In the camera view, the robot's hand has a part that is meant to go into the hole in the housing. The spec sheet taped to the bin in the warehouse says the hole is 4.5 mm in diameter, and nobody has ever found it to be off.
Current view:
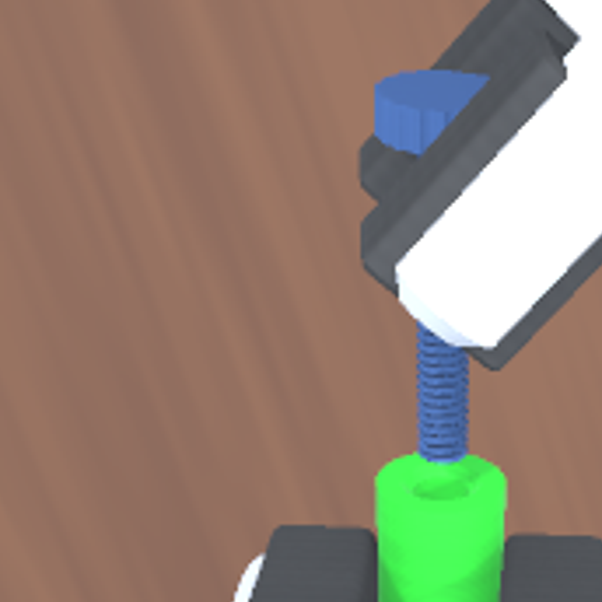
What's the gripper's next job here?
It's lined up and straight, so guide it straight in.
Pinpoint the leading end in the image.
(442, 453)
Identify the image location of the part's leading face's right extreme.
(467, 453)
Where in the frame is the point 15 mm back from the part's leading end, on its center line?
(443, 272)
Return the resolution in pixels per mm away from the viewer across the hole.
6.1
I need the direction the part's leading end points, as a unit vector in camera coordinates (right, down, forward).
[-0.06, 0.83, 0.55]
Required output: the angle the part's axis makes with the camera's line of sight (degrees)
62
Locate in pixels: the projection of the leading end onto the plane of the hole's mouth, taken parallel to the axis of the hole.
(443, 481)
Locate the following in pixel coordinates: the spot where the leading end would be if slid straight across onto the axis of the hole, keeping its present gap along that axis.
(440, 452)
